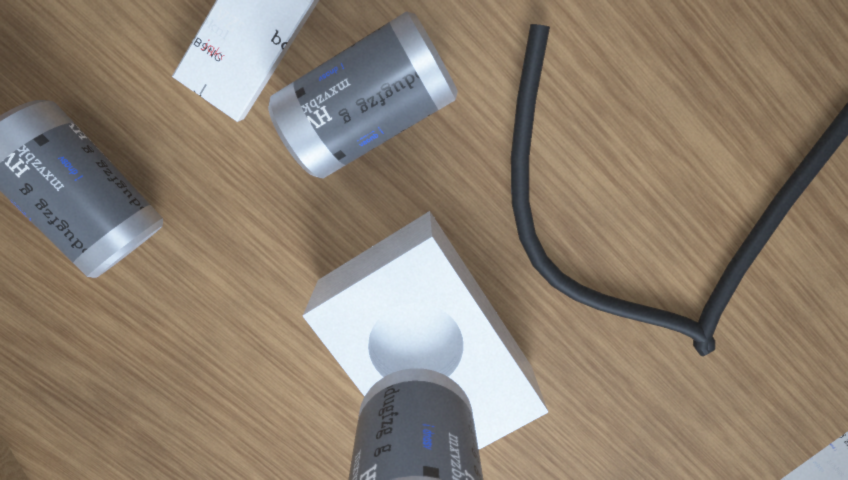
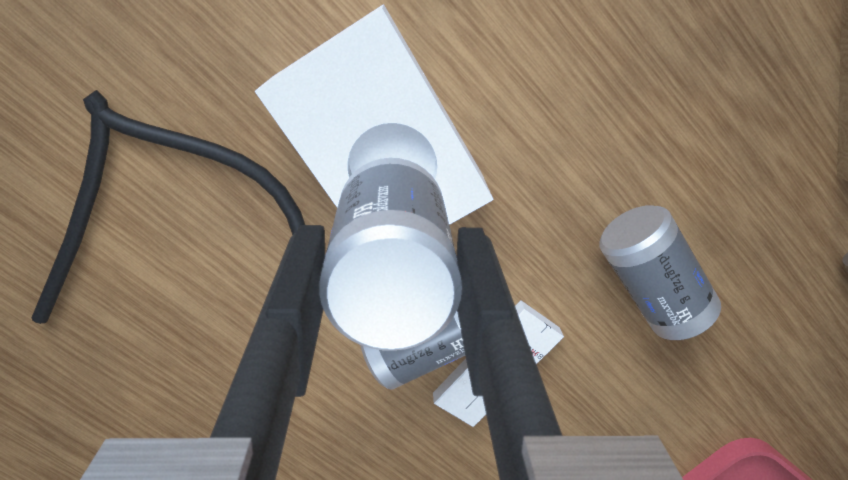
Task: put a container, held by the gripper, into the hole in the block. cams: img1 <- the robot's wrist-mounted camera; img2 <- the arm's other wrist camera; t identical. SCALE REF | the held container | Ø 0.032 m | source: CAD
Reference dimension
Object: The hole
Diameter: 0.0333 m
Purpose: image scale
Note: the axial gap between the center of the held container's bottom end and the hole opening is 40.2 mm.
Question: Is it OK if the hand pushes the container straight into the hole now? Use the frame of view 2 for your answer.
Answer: Yes. It's lined up and straight, so push it straight in.
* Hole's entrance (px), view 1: [415, 346]
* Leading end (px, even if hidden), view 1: [416, 414]
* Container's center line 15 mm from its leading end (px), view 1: [416, 448]
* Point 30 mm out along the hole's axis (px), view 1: [415, 394]
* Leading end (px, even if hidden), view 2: [391, 206]
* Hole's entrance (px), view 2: [392, 167]
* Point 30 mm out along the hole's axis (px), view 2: [392, 194]
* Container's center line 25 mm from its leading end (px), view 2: [391, 239]
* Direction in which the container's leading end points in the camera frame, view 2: [-0.05, -0.41, 0.91]
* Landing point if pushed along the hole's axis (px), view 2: [392, 167]
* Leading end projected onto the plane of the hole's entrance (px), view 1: [416, 346]
